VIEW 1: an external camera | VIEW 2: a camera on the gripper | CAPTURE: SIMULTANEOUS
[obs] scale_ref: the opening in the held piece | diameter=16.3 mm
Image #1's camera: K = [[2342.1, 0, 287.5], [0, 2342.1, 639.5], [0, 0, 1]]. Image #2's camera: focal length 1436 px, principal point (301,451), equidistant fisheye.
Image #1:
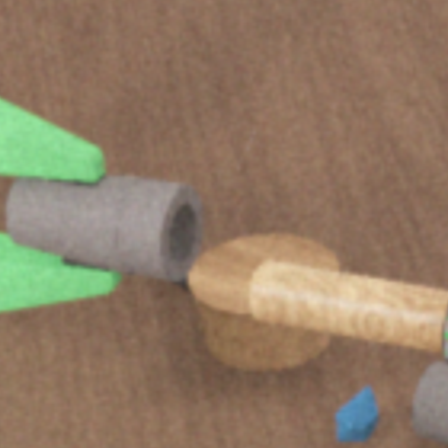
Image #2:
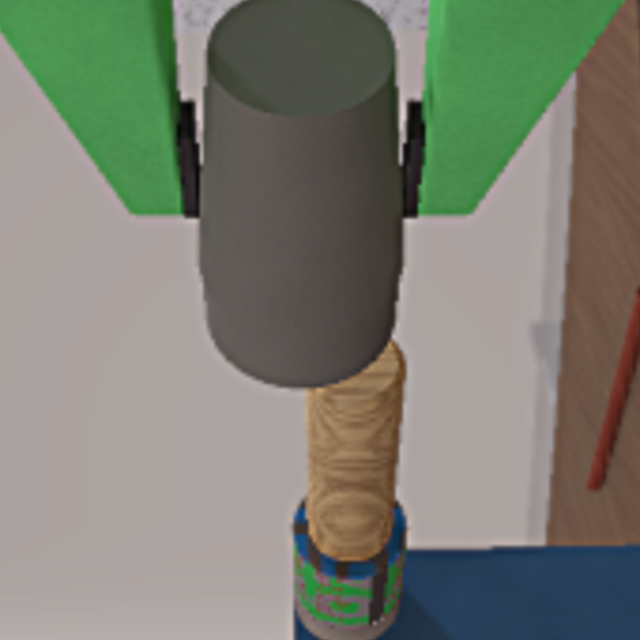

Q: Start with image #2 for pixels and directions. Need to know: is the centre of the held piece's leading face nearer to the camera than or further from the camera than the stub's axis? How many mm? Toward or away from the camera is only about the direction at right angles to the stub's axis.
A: 8.4 mm nearer
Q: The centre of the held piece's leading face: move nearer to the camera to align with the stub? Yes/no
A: No
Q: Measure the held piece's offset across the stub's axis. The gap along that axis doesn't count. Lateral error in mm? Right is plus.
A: -7.9 mm
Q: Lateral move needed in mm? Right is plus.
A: 7.9 mm
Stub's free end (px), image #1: (259,289)
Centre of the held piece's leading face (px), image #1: (183,233)
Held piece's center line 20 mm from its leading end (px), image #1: (117,223)
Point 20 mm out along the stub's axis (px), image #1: (192,277)
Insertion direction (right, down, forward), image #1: [0.91, 0.21, -0.36]
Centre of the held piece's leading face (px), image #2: (301,309)
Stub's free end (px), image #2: (355,362)
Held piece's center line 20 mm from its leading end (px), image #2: (301,217)
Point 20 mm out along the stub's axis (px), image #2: (358,286)
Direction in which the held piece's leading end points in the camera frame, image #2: [0.00, 0.49, 0.87]
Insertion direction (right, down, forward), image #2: [0.01, 0.49, 0.87]
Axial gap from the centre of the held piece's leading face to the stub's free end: 26.0 mm
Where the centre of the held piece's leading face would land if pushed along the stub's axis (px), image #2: (303,409)
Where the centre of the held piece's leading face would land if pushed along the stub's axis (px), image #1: (270,248)
